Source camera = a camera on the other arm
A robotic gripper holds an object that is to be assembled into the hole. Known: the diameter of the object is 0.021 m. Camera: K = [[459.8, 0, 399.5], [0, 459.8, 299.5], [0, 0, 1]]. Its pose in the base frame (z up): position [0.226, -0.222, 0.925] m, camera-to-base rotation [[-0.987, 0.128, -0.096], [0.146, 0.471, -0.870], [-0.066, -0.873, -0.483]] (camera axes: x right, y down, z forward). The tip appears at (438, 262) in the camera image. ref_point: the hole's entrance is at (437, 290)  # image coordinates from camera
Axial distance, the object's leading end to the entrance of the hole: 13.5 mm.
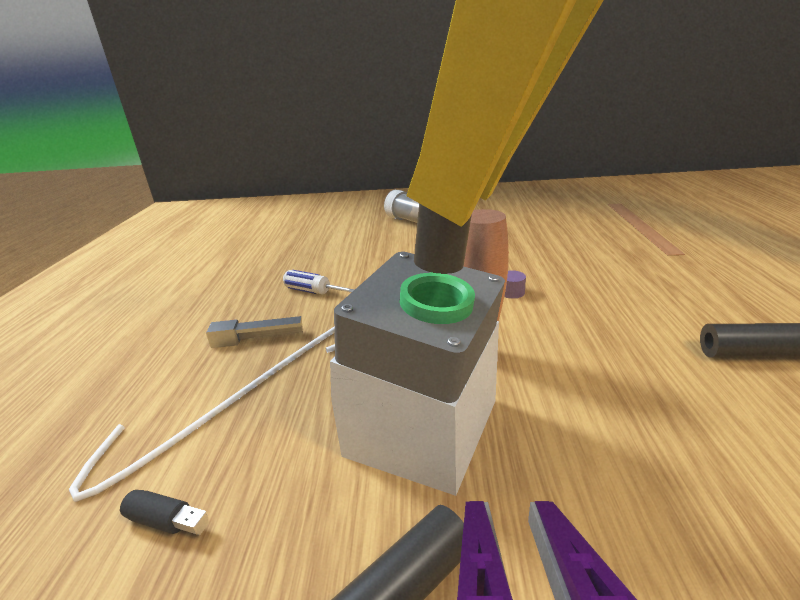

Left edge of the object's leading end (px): (413, 259)
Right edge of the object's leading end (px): (463, 265)
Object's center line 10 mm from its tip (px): (441, 240)
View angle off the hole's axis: 59.4°
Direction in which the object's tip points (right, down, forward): [-0.07, 0.86, 0.50]
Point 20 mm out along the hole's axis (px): (442, 249)
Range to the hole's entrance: 20.0 cm
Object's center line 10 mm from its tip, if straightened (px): (441, 240)
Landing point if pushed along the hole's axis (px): (435, 290)
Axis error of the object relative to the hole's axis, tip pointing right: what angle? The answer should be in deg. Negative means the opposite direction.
-0.7
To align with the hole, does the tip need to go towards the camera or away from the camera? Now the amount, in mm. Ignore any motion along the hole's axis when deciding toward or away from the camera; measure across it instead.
0.4 mm towards
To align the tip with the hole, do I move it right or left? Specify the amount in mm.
0.9 mm right
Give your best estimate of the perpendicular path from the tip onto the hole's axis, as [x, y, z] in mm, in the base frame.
[-0.8, 0.7, -0.1]
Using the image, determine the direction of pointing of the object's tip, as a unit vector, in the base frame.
[0.13, -0.04, -0.99]
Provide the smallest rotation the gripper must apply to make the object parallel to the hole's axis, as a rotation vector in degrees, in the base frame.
[-2, 1, 0]
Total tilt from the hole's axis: 2.3°
